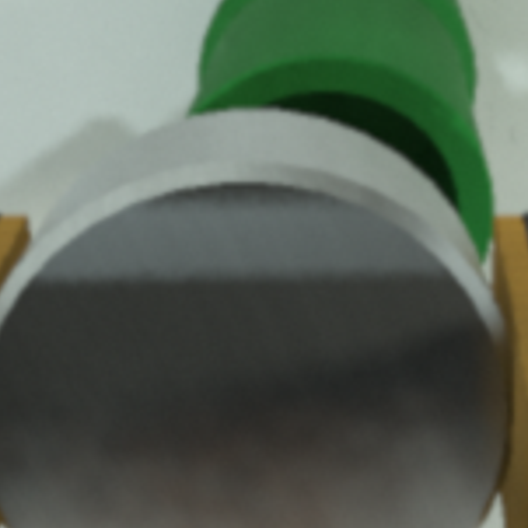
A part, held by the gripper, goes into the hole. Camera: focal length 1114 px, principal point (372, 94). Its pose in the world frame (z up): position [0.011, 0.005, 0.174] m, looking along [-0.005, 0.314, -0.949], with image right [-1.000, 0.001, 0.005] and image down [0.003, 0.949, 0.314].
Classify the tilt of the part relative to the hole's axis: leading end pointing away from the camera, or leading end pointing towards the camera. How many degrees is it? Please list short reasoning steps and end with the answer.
If it were straight, the part would be seen about 25° from end-on
It's seen about 22° from end-on
Its back end leans 25 - 22 = 3° towards the camera, so its leading end points away from the camera
So: away, 3 deg
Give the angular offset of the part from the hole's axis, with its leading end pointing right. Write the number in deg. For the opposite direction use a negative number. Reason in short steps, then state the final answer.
Leading end at (265, 220)
30 mm back along its center line: (251, 376)
If it were straight, that would be at (228, 397)
The difference has a component of 19.5 px right
At about 14.05 px/mm, that's 19.5 / 14.05 = 1.4 mm
Its back end leans asin(1.4 / 30) = 3° that way, so its leading end points left
So: -3
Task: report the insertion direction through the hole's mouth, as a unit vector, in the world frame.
[0.00, 0.00, -1.00]
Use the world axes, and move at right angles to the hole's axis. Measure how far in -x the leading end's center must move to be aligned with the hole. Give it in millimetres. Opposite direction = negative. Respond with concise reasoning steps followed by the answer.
Move right ≈ 5.9 mm, along [-0.99, 0.15, 0.00]
Move away from the camera ≈ -0.8 mm, along [0.15, 0.99, 0.00]
x: 5.9 × -0.99 + -0.8 × 0.15 = -6.0 mm
So: +6.0
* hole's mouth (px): (326, 217)
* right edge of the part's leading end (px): (364, 232)
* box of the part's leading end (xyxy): [163, 123, 365, 313]
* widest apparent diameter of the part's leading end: 203 px
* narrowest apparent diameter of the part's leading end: 188 px
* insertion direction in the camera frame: [-0.01, -0.31, 0.95]
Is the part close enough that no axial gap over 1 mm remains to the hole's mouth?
yes
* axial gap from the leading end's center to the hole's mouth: 0.9 mm
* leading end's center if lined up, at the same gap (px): (326, 221)
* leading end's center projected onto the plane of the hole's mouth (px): (265, 216)
